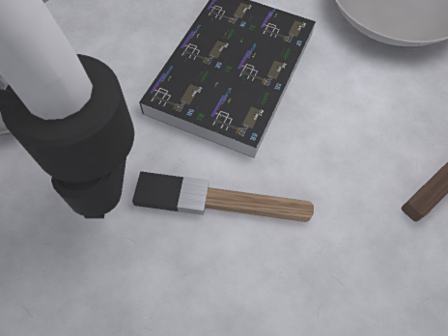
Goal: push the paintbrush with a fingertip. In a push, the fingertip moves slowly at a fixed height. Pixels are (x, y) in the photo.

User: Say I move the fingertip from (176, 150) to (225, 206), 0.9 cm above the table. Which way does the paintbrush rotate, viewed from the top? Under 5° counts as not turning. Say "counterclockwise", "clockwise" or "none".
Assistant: none
